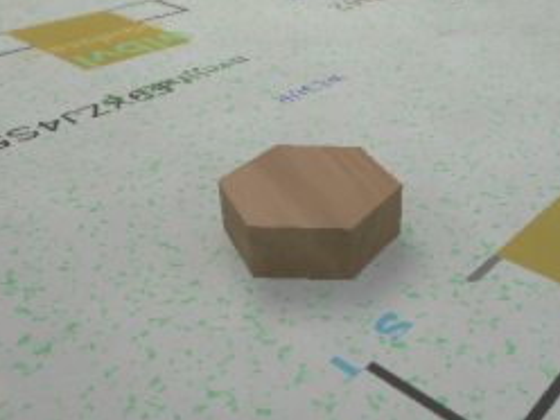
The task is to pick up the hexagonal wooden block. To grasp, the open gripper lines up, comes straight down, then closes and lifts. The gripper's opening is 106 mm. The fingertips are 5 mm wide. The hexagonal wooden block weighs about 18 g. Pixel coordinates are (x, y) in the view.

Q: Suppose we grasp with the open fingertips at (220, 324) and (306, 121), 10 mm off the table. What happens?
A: It's held firmly, and lifts cleanly.
